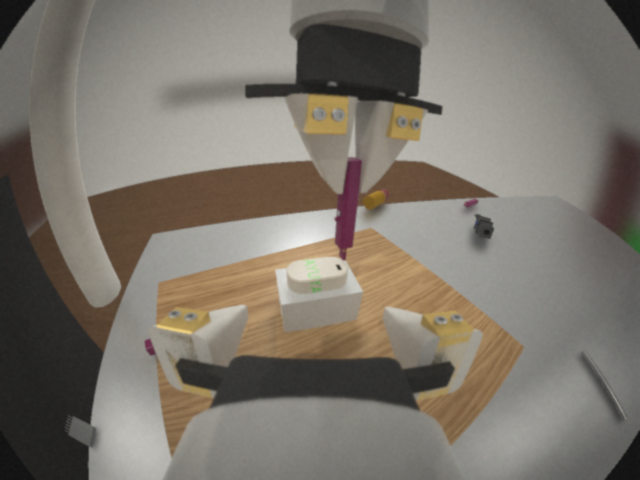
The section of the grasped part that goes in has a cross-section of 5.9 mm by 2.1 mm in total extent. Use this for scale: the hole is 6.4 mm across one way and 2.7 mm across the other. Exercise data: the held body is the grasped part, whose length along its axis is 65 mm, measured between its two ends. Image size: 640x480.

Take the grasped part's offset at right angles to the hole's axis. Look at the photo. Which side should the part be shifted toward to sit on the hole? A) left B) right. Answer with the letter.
A
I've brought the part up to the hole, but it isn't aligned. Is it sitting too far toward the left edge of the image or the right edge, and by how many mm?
The right edge, 2 mm
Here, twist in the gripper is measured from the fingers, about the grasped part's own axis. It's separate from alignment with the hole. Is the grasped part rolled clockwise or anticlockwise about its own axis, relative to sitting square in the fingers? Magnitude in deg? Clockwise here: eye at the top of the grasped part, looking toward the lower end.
Can't tell exactly from this view: probably between 22° clockwise and 24° anticlockwise. I'd look again from closer, or from another side.
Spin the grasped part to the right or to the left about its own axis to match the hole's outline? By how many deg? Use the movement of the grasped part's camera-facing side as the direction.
Can't tell exactly from this view: probably between 17° left and 28° right. I'd look again from closer, or from another side.
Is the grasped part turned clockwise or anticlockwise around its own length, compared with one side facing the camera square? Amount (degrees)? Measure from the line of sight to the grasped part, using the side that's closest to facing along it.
Hard to tell from this view: probably between 6° anticlockwise and 52° anticlockwise. I'd look again from closer, or from another side.
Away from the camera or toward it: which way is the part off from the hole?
toward
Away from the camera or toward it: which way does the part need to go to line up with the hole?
away
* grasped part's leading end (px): (342, 258)
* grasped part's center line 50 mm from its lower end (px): (348, 184)
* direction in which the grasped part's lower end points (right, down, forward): [-0.03, 0.85, 0.52]
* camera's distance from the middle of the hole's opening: 16.3 cm
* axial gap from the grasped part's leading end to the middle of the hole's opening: 11 mm
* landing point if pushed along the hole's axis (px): (340, 271)
